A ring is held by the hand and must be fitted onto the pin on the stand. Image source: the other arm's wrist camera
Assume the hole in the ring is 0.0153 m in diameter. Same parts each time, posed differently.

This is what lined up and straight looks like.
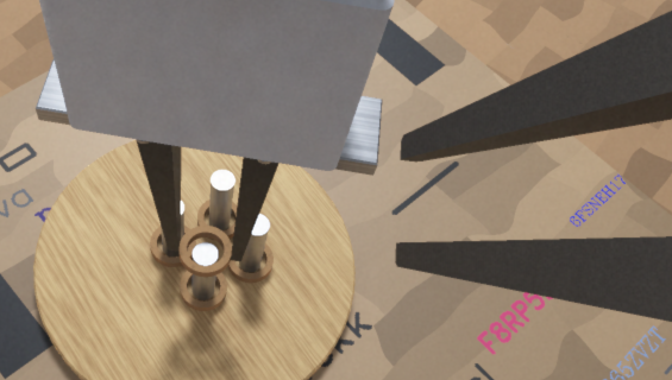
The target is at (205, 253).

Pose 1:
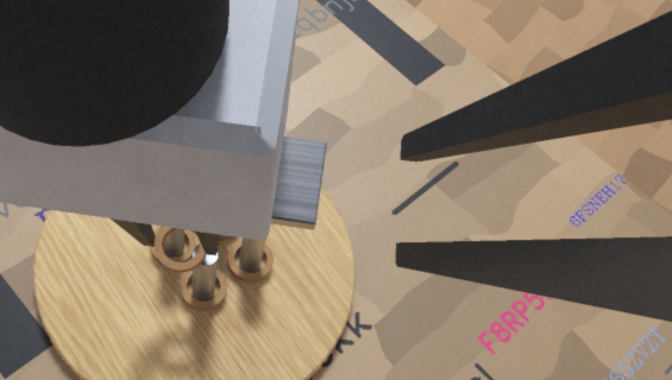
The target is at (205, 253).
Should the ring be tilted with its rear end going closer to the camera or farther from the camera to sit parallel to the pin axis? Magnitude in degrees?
12° farther

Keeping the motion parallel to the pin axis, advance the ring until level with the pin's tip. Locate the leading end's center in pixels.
(182, 249)

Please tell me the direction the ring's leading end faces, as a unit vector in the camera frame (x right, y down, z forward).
[0.02, 0.24, 0.97]

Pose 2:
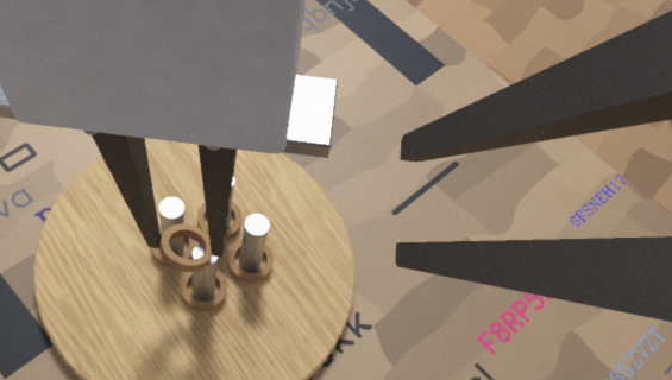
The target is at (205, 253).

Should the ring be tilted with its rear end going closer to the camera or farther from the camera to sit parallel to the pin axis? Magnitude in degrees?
12° closer

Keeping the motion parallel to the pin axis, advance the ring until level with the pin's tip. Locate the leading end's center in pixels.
(185, 254)

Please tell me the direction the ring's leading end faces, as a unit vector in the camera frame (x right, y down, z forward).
[-0.26, 0.61, 0.75]

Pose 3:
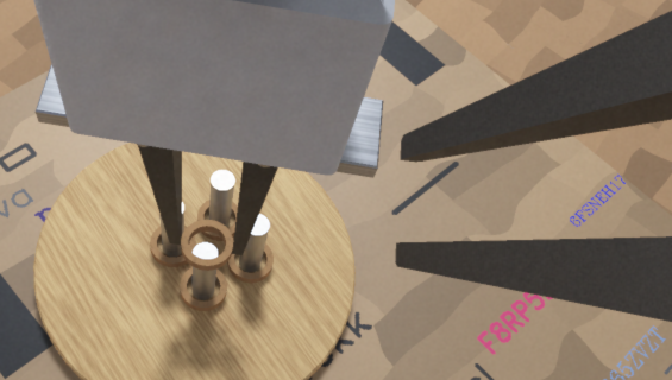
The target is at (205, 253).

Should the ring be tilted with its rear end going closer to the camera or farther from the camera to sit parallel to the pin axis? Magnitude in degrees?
0°

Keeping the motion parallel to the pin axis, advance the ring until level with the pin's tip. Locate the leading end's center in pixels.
(206, 248)

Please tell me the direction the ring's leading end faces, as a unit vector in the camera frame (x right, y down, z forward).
[-0.07, 0.45, 0.89]

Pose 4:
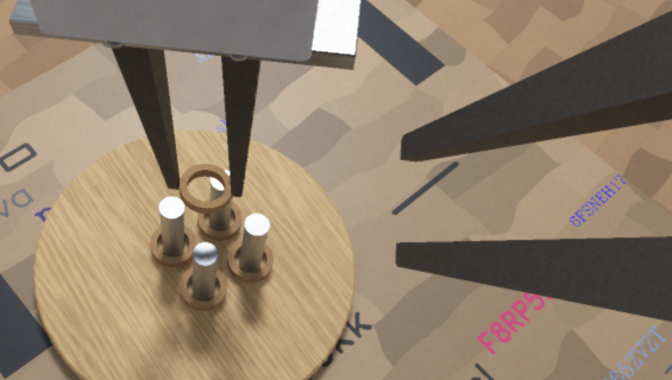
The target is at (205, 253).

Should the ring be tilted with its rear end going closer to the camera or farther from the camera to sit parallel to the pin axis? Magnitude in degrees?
2° closer

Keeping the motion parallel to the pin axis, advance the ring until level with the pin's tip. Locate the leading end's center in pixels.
(204, 210)

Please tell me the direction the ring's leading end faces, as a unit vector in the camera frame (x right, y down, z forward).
[-0.11, 0.47, 0.87]

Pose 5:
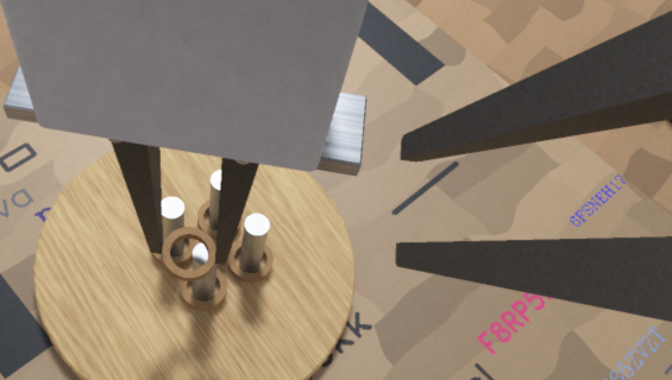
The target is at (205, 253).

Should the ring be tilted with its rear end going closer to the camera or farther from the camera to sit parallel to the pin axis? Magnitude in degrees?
6° farther

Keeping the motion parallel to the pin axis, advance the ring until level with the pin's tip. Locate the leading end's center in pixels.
(188, 263)

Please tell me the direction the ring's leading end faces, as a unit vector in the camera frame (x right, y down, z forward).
[-0.13, 0.34, 0.93]

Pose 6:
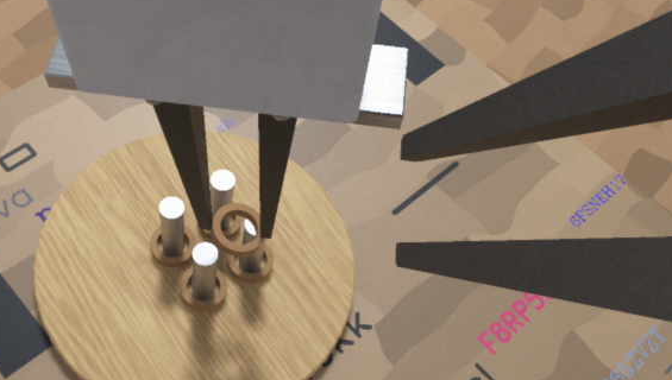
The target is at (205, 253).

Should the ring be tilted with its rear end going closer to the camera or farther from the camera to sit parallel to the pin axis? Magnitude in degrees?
0°

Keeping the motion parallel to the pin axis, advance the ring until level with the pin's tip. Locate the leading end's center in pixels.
(234, 247)

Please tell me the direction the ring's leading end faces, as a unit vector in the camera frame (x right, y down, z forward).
[-0.24, 0.42, 0.88]

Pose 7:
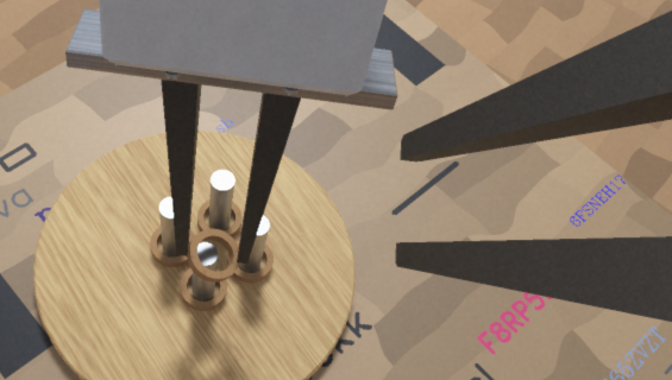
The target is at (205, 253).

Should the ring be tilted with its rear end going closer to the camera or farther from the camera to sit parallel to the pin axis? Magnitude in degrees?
4° farther

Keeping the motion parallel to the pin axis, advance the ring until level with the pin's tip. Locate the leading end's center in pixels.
(211, 260)

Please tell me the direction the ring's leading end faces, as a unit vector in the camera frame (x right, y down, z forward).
[-0.35, 0.35, 0.87]
